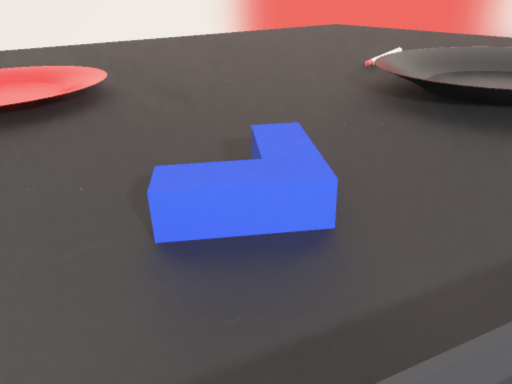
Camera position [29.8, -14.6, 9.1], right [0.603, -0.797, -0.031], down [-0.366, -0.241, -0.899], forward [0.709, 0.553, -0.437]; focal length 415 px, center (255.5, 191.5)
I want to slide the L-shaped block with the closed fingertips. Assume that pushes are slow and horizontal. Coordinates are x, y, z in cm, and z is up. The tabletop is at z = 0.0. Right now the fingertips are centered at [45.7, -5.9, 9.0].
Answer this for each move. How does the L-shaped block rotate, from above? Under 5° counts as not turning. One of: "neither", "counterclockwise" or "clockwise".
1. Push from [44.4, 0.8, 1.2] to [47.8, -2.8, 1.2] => clockwise
